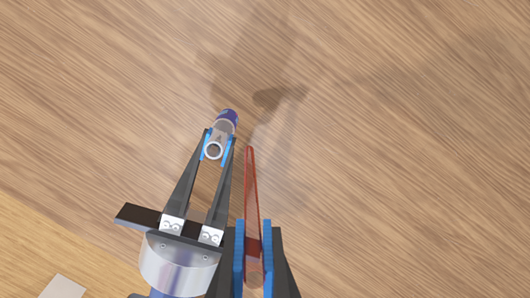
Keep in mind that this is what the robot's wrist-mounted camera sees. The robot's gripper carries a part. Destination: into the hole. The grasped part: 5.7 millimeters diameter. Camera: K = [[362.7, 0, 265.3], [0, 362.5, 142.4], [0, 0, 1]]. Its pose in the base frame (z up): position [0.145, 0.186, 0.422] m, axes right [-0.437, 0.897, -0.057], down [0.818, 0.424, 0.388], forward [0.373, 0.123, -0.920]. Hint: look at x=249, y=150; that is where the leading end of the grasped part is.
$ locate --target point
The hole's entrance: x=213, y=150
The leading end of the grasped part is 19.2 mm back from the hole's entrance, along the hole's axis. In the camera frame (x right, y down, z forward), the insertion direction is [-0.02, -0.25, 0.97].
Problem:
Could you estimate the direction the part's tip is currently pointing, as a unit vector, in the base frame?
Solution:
[0.19, -0.03, -0.98]

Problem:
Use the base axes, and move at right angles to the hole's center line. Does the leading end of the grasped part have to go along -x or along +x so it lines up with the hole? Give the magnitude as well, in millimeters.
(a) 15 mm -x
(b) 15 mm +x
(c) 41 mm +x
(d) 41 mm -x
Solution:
b

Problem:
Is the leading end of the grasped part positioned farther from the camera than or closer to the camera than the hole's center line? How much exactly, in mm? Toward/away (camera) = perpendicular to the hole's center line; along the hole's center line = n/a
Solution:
Closer, 12 mm

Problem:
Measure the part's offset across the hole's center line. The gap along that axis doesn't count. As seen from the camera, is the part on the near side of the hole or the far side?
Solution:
near

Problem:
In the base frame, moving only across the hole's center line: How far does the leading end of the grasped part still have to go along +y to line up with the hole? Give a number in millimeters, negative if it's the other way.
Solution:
-19

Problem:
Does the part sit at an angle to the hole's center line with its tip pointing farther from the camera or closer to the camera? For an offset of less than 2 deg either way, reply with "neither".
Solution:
neither

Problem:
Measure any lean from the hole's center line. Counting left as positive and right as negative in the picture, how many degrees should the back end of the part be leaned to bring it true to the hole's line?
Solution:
2°

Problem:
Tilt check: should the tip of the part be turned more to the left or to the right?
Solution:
right

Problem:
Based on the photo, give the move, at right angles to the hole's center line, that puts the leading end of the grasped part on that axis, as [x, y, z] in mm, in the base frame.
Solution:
[15.0, -18.8, 2.5]

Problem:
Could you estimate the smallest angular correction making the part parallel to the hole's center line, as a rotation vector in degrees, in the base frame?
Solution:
[2, 1, 0]

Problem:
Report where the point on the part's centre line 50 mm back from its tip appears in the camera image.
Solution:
x=250, y=178

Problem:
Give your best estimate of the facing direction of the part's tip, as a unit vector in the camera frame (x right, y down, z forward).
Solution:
[-0.06, -0.24, 0.97]

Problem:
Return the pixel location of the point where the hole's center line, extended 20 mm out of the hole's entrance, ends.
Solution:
x=209, y=159

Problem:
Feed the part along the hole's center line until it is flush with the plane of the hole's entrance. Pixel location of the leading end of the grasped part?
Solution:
x=249, y=142
